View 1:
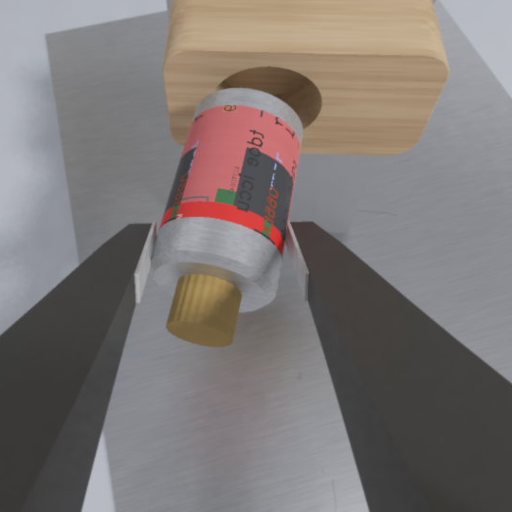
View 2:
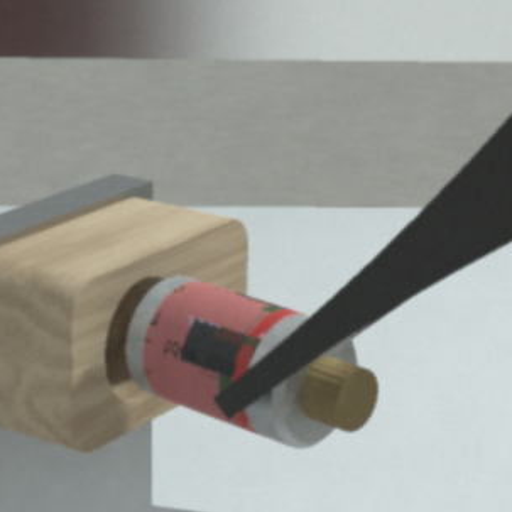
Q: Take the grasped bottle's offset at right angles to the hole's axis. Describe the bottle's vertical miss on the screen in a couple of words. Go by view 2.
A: Too far up

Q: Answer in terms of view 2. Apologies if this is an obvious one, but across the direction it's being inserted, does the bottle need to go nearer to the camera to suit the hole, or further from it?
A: further

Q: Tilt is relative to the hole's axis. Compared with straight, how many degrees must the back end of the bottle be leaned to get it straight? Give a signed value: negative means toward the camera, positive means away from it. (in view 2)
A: +9°

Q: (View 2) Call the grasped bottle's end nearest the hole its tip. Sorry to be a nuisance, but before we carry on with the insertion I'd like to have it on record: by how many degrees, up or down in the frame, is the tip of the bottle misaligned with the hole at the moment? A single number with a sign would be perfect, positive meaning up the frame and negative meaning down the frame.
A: +4°

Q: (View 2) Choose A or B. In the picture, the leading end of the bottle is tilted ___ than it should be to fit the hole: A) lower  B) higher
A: B

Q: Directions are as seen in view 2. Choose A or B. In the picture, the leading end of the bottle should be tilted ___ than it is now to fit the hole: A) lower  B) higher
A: A
